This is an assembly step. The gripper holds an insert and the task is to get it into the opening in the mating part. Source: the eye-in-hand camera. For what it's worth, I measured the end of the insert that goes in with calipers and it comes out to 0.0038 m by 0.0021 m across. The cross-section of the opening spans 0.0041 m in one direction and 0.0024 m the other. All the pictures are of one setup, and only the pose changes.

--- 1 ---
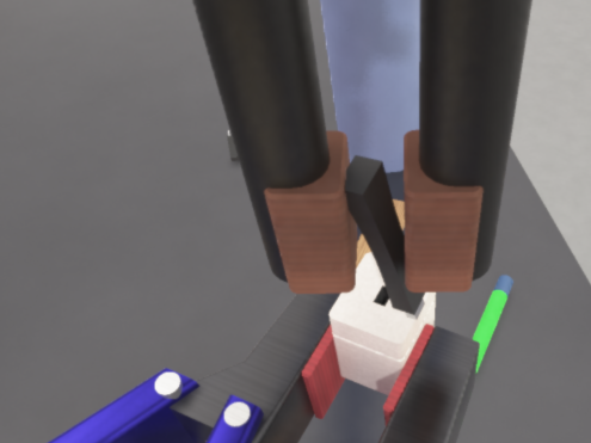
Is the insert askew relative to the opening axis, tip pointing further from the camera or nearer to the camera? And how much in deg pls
Further, 3°
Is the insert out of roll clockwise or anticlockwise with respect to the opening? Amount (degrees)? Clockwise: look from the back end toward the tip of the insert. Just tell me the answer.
Clockwise, 2°
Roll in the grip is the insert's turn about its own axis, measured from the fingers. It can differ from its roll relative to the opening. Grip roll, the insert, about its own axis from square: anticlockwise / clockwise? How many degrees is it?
Clockwise, 26°

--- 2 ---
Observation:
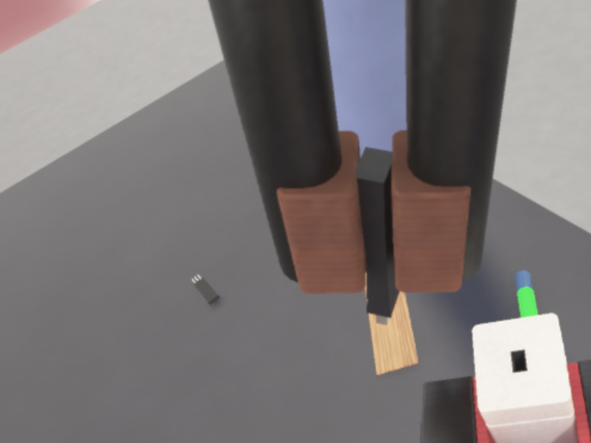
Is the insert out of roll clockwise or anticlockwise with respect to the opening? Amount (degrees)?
Clockwise, 15°
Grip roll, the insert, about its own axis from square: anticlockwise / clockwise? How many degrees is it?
Clockwise, 15°
